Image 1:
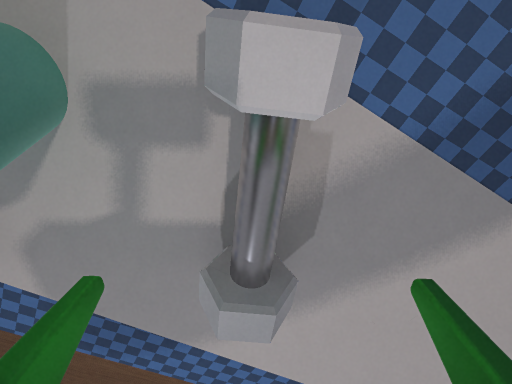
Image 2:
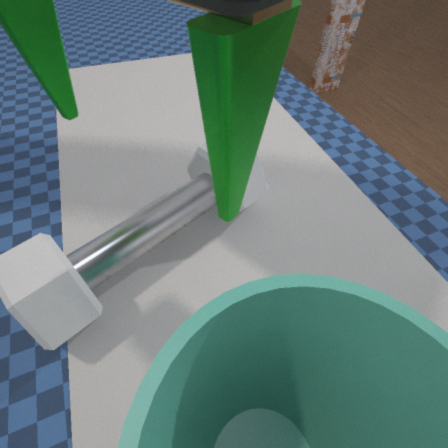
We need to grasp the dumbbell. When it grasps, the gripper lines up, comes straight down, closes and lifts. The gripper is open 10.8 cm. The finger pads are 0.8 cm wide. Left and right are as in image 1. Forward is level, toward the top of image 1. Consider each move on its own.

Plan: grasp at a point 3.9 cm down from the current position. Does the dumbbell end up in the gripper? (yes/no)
no

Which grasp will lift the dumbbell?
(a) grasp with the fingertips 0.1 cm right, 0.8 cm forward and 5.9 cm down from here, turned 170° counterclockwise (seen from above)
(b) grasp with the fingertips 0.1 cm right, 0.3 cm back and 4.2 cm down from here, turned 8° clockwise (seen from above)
(a)

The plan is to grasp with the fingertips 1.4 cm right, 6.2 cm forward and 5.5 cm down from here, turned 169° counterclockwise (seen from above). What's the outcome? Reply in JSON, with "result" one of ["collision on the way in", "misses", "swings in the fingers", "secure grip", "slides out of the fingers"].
{"result": "swings in the fingers"}

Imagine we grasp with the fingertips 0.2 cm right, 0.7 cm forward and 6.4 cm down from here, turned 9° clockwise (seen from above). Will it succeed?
Yes
